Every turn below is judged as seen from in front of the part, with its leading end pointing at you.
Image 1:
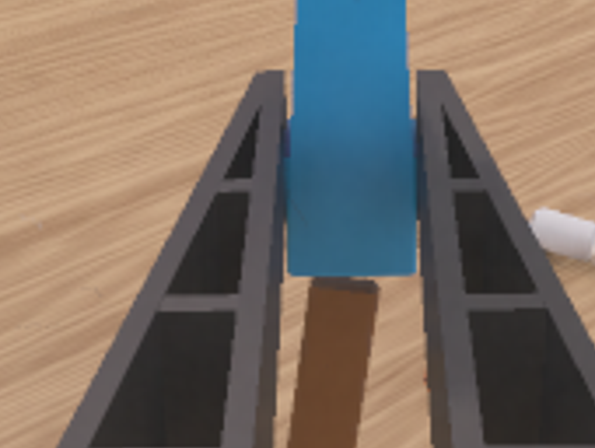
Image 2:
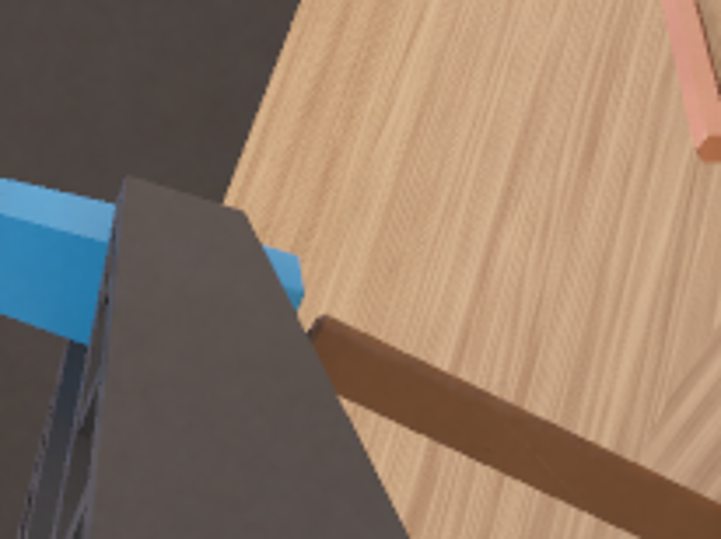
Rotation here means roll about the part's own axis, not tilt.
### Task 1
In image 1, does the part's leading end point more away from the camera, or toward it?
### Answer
away
